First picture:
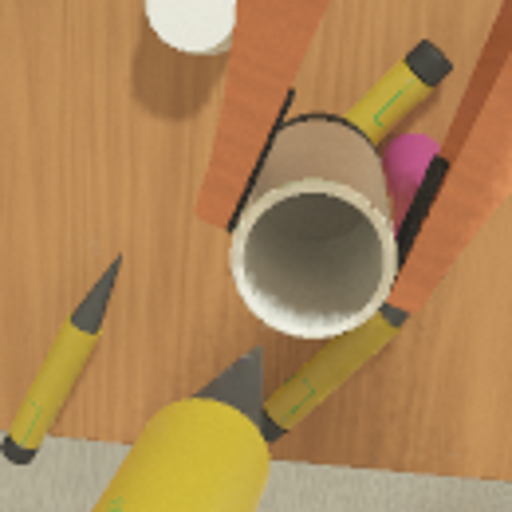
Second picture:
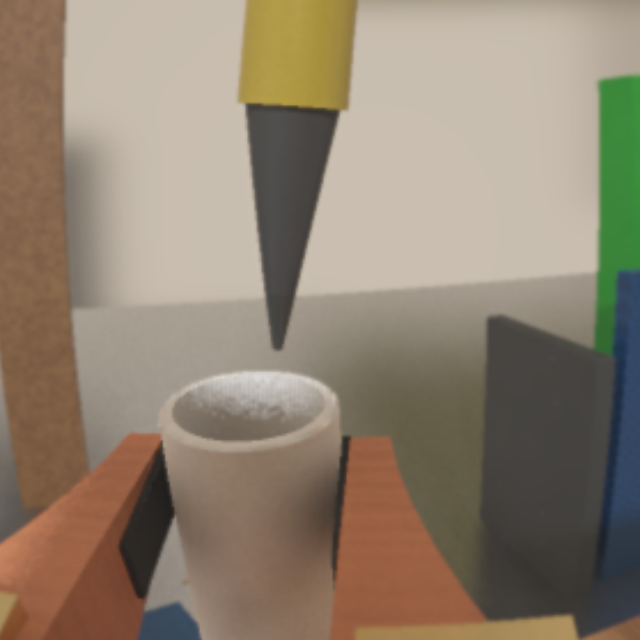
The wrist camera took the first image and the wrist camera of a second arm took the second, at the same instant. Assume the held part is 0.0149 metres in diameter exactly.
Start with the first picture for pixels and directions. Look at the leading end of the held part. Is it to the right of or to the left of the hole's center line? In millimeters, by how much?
left, 6.0 mm

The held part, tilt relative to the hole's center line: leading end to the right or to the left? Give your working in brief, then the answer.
Leading end at (258, 350)
30 mm back along its center line: (210, 446)
If it were straight, that would be at (242, 448)
The difference has a component of 31.8 px to the left
At about 8.86 px/mm, that's 31.8 / 8.86 = 3.6 mm
Its rear end leans asin(3.6 / 30) = 7° that way, so its leading end points to the right
Answer: right

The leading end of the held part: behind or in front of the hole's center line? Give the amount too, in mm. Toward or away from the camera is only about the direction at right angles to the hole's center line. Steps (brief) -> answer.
The first picture: leading end at (258, 350), hole at (313, 261)
The second picture: leading end at (277, 348), hole at (248, 405)
Let g be the gap along the axis, d the offset away from the first picture's camera, and s the offset to the right in the first picture
s ≈ -6.0 mm
In the first picture it looks 12.4 mm out along the axis: 0.3 g + 0.95 d + 0.06 s = 12.4
In the second picture it looks 7.5 mm out along the axis: 0.9 g + 0.42 d - 0.04 s = 7.5
Solving: g = 2.1 mm, d = 12.8 mm
Answer: behind, 12.8 mm
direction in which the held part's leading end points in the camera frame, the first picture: [0.22, -0.34, 0.92]
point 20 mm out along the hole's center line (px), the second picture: (234, 246)
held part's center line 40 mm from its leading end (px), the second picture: (296, 58)
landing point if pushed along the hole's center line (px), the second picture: (278, 362)
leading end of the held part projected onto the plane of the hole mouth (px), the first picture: (259, 344)

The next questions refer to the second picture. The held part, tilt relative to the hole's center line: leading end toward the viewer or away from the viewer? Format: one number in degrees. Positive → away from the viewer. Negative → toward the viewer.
-1

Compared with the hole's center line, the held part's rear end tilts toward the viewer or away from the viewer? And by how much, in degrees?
away, 1°

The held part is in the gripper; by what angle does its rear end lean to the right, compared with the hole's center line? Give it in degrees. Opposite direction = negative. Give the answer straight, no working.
7
